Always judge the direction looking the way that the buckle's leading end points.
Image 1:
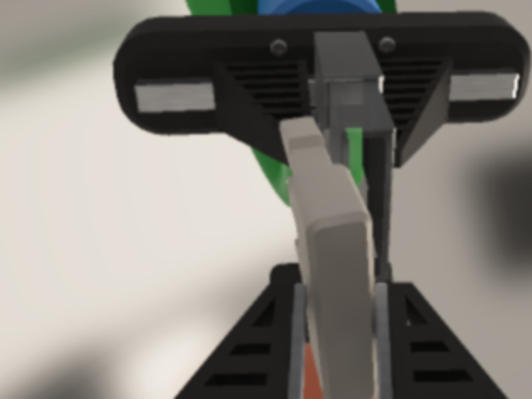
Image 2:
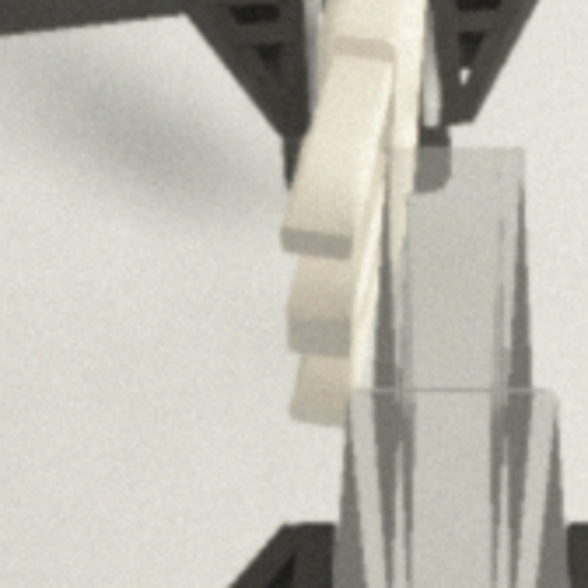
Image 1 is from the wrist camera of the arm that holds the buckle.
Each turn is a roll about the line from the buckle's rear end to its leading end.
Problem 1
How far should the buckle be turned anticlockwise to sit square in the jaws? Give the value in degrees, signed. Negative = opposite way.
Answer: -3.7
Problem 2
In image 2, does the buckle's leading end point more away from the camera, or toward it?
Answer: Toward
